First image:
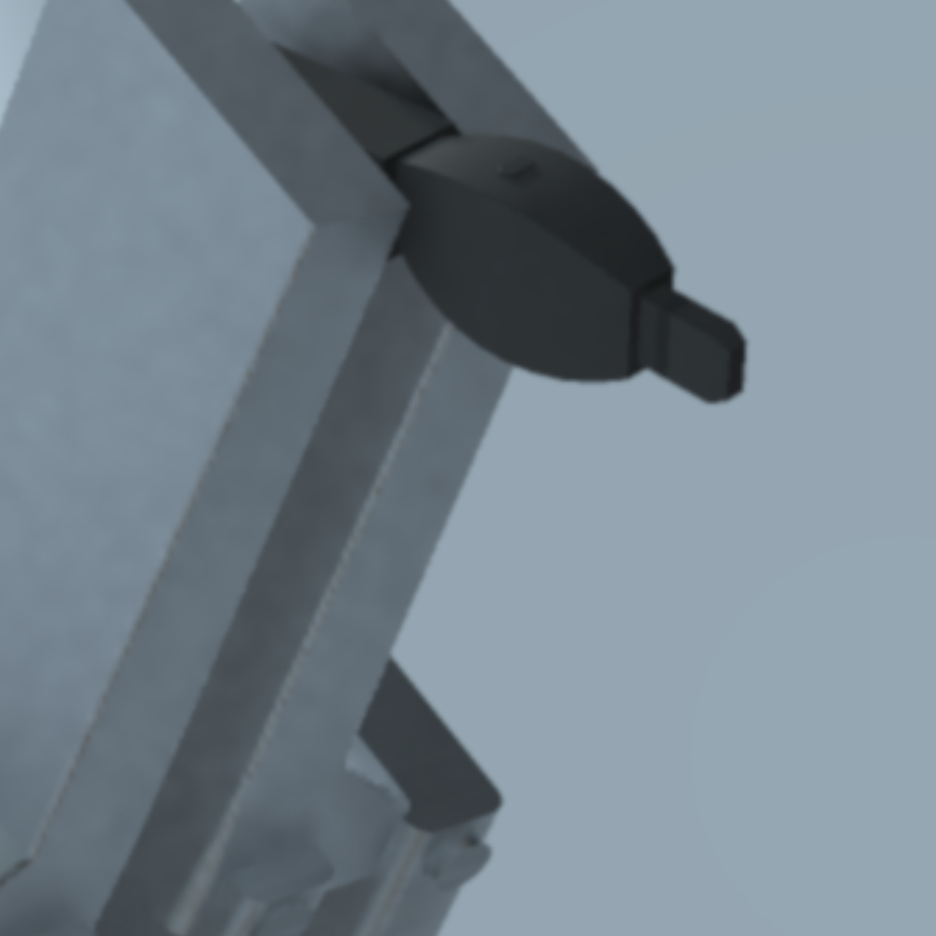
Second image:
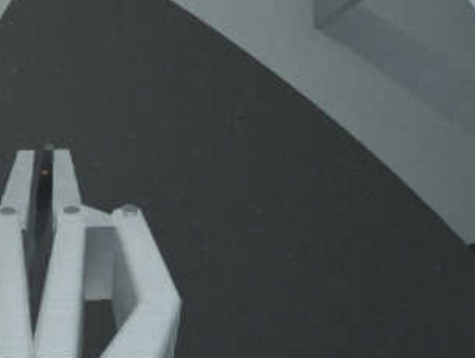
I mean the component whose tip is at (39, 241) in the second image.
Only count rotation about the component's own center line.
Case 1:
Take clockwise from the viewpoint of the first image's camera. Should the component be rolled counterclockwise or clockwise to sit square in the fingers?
clockwise
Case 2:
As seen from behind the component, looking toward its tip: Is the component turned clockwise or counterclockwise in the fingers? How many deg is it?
12° clockwise
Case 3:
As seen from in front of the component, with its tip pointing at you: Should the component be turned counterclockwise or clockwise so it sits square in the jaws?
clockwise
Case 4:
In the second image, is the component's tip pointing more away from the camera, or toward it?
away
